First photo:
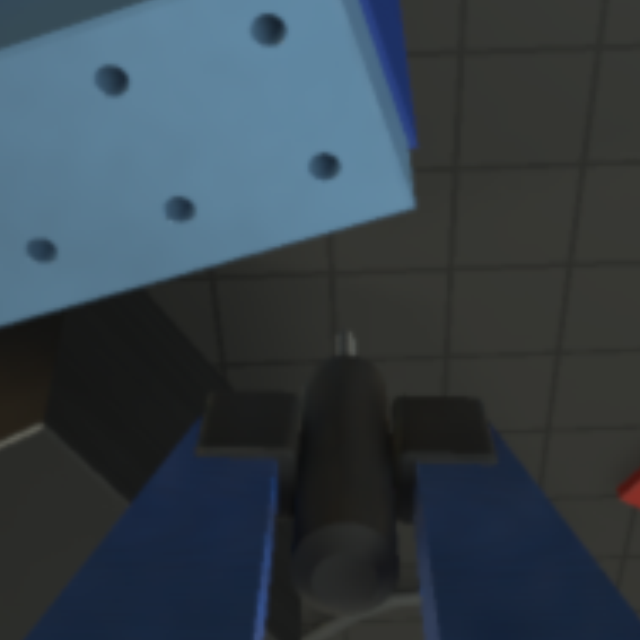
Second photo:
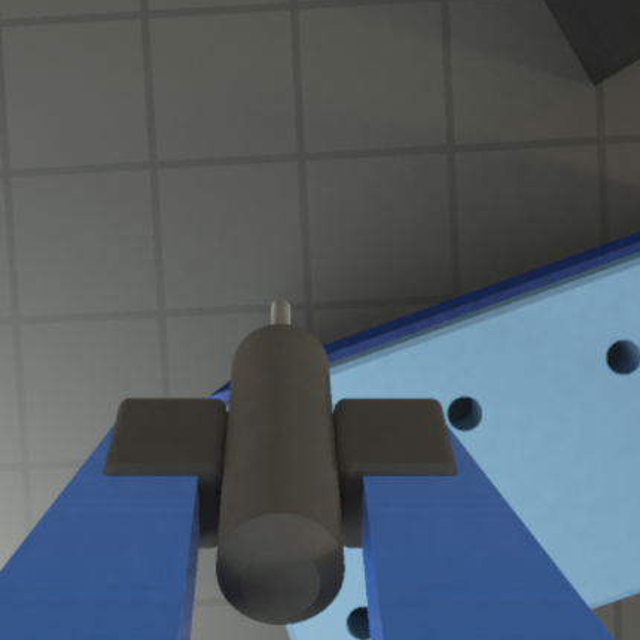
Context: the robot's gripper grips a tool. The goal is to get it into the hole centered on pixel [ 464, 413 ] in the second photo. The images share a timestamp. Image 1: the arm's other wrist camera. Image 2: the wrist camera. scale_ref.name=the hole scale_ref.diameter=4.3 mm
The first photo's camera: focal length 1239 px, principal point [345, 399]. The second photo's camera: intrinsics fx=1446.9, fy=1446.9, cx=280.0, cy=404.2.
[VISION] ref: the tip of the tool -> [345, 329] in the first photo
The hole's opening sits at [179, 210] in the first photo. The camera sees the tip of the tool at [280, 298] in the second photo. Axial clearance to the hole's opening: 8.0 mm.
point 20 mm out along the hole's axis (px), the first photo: [168, 307]
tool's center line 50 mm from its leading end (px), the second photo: [280, 500]

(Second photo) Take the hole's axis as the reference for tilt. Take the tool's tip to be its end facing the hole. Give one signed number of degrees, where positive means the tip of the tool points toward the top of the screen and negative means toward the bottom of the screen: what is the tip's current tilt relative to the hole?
20

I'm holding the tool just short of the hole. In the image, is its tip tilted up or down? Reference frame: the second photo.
Up

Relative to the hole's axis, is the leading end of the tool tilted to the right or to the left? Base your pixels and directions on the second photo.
left

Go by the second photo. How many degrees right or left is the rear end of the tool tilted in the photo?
2° right.

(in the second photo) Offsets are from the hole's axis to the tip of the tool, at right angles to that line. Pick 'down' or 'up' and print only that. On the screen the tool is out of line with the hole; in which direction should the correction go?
down

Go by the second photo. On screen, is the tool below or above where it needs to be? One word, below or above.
above
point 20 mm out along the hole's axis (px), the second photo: [480, 428]
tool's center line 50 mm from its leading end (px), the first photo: [344, 509]
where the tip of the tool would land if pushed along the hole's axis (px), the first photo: [343, 292]
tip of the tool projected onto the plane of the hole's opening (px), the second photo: [283, 298]

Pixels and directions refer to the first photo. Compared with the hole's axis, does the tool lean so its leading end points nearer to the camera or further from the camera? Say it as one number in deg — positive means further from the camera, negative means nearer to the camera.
20
